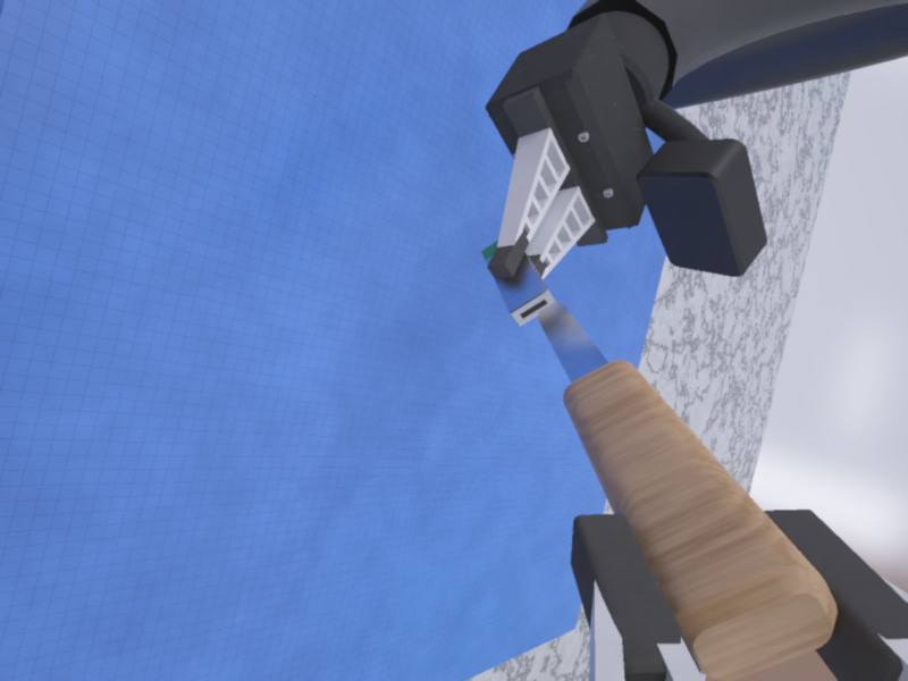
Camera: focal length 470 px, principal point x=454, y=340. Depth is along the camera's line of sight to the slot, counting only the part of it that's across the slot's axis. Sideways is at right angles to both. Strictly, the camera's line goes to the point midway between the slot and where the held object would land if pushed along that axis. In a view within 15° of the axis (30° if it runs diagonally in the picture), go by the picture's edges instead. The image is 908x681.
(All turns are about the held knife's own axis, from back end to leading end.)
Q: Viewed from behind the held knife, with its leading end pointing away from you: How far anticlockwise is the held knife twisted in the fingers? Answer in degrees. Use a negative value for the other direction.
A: 30.4
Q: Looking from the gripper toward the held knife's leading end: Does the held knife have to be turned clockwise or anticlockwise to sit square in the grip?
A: Clockwise
